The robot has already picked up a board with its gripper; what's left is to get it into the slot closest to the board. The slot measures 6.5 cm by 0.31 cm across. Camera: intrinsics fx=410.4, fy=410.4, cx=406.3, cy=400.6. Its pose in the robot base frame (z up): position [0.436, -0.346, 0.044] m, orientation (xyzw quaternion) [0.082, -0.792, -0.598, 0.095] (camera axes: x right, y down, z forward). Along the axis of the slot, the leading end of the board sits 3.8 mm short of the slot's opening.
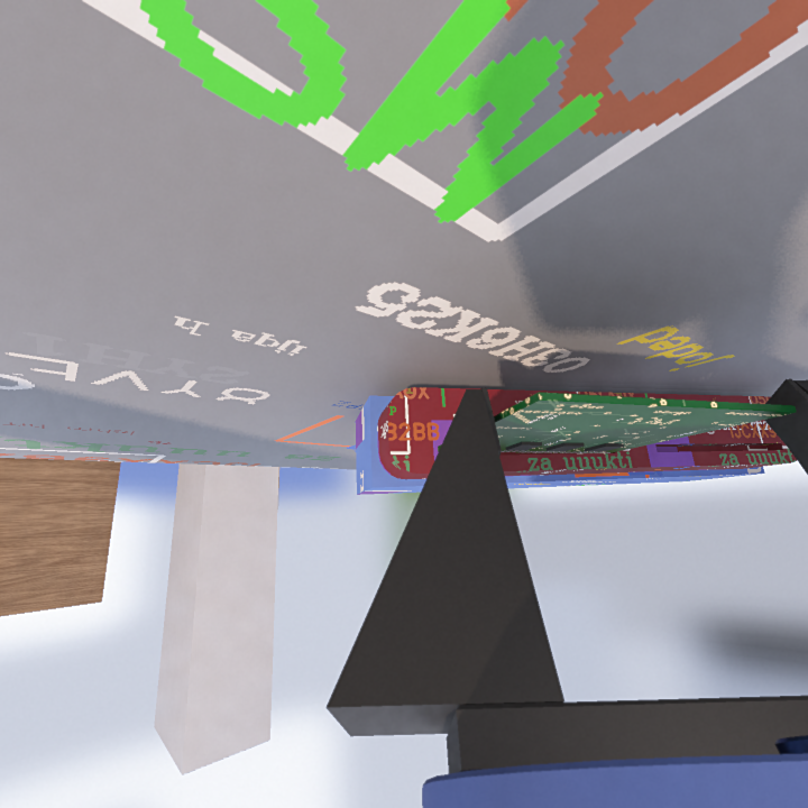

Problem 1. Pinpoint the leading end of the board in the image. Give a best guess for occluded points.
(526, 450)

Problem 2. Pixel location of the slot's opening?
(538, 450)

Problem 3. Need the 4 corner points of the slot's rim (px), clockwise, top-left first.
(450, 446), (615, 444), (616, 453), (451, 455)

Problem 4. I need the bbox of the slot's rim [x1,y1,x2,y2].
[450, 444, 616, 455]

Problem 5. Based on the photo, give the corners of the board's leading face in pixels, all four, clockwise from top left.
(440, 446), (603, 449), (604, 453), (440, 451)

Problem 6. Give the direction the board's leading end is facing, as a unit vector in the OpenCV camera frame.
[-0.24, 0.27, 0.93]

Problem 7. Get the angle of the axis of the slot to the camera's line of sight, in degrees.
33°

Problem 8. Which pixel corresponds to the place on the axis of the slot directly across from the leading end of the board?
(544, 448)

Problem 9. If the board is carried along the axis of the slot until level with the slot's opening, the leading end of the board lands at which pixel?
(521, 452)

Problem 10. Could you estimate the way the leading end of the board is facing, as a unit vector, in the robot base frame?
[0.00, 1.00, 0.00]

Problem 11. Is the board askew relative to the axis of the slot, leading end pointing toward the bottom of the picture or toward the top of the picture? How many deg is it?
0°

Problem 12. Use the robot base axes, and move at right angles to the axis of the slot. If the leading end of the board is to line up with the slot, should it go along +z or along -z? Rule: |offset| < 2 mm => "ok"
ok

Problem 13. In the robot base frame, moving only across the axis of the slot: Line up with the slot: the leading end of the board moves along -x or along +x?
-x

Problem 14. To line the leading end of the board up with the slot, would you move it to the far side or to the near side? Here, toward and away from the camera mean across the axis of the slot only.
Far side

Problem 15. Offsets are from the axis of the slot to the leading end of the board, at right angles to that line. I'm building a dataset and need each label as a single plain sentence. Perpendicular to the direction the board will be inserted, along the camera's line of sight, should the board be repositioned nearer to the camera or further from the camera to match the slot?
It should be repositioned further from the camera.

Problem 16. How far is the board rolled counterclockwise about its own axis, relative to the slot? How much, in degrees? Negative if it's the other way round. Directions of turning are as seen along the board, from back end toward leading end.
-1
